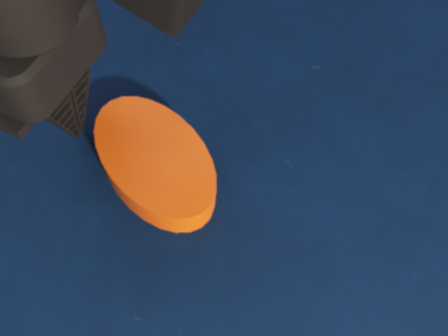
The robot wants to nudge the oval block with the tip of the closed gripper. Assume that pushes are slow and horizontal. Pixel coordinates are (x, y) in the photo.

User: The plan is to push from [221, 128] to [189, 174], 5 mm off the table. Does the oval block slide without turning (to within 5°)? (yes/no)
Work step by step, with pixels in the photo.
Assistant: In the photo, it goes mostly down.
The center of mass is at [155, 162]. Projected to the push's height, it's at [156, 167].
The push's line passes right of the center of mass.
Pushing down, right of the center of mass, turns it clockwise.
Answer: no
